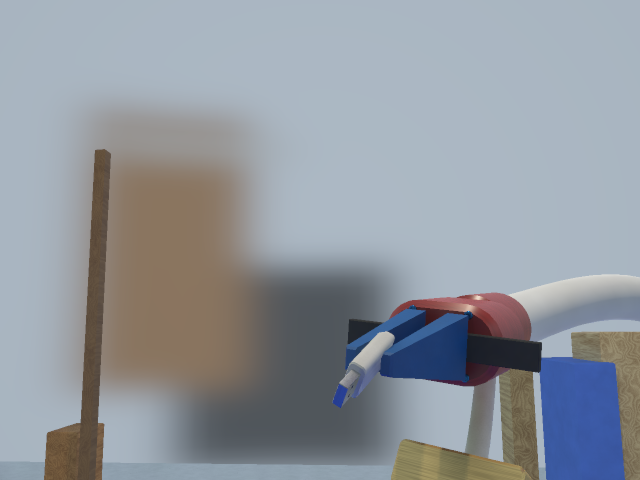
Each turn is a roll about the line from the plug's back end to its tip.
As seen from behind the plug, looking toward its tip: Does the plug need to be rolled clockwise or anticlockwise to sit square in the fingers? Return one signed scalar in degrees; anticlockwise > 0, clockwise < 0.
-26

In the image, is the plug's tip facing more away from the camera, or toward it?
Toward

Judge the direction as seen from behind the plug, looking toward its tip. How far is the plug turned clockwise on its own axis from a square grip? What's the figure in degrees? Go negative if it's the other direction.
-26
